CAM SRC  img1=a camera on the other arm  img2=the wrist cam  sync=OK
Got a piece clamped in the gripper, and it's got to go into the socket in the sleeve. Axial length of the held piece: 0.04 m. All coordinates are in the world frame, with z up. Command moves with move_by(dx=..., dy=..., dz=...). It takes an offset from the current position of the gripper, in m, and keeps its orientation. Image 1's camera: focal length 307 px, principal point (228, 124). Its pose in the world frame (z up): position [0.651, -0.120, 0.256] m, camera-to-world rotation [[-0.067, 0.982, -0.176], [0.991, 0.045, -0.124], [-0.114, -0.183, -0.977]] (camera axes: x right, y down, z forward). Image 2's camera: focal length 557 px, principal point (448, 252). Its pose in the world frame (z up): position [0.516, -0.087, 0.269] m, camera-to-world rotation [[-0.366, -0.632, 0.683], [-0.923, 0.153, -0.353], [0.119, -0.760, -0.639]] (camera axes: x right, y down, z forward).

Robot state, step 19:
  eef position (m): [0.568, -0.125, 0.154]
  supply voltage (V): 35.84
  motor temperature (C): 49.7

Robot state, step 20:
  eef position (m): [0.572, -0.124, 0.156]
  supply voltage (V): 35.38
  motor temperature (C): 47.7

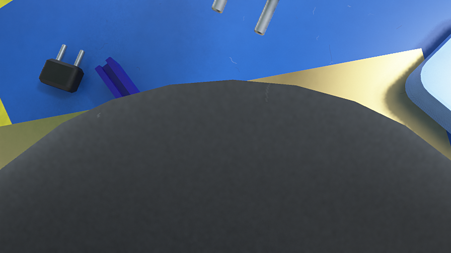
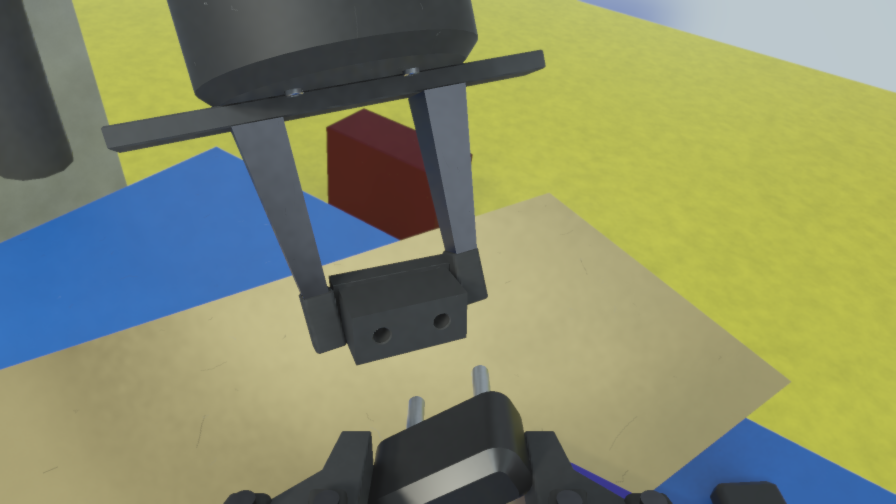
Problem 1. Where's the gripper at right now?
[0.572, -0.124, 0.156]
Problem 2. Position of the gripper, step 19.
[0.568, -0.125, 0.154]
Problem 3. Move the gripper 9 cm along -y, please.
move_by(dx=0.000, dy=-0.090, dz=0.000)
